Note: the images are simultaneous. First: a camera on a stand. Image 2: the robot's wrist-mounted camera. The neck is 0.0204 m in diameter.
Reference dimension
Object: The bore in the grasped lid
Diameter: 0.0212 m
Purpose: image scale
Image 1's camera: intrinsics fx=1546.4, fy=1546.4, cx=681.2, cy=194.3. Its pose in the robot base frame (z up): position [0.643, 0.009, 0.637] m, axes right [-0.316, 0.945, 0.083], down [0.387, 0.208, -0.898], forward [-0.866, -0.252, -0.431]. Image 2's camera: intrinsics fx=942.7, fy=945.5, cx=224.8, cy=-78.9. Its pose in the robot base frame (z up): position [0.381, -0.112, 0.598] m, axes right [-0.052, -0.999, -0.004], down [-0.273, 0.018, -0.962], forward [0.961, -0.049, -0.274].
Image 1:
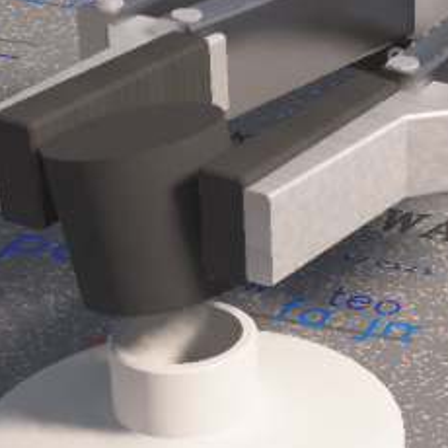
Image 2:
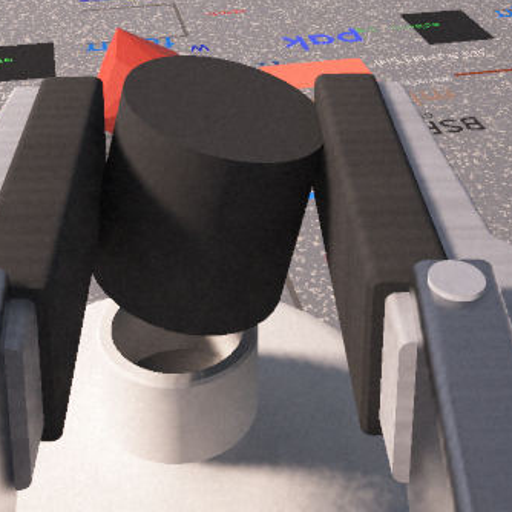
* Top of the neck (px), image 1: [182, 333]
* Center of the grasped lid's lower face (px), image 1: [172, 280]
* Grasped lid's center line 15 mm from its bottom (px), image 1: [146, 181]
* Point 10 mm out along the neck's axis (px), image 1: [179, 272]
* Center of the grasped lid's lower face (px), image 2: [185, 266]
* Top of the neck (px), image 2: [177, 324]
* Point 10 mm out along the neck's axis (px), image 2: [176, 255]
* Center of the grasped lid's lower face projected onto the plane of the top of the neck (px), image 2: [186, 324]
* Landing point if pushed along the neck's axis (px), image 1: [175, 331]

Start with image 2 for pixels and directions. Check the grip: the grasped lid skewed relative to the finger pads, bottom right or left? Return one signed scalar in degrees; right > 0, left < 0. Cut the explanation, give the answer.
-12.9

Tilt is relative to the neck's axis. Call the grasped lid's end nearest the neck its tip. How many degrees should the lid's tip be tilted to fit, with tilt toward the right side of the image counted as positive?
12.9°

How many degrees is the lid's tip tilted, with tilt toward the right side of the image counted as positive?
-12.9°

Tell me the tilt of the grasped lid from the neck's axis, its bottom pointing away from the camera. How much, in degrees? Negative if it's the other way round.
1.3

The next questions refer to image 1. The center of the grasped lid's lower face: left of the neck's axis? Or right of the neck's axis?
Left

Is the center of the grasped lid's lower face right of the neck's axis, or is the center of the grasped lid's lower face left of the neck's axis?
Left

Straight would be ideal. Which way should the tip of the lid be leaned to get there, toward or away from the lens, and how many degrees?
Away from the lens, 8.8°

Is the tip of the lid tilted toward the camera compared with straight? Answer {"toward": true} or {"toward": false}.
{"toward": true}
